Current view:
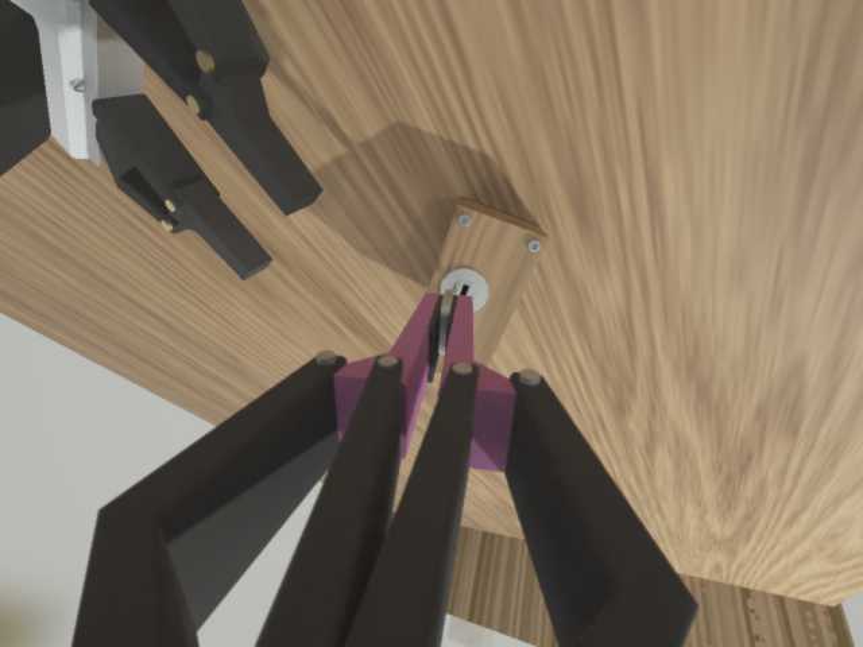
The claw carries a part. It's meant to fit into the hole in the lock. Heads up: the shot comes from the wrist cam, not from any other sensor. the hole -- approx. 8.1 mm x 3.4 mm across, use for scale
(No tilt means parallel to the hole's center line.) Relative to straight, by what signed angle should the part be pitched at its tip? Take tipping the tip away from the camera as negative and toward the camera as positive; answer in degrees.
+2°
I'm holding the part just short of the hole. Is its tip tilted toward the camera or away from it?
Away from the camera.
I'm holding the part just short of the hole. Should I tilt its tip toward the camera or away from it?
Toward the camera.
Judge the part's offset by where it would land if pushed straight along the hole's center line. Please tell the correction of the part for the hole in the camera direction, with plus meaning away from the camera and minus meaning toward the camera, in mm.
+2 mm
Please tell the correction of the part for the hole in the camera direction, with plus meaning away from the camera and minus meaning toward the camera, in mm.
+2 mm
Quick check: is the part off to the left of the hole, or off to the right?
It's off to the left.
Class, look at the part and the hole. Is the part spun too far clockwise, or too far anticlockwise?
anticlockwise
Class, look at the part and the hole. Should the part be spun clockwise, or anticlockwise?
clockwise
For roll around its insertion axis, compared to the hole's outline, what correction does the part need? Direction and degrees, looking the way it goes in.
Clockwise 17°
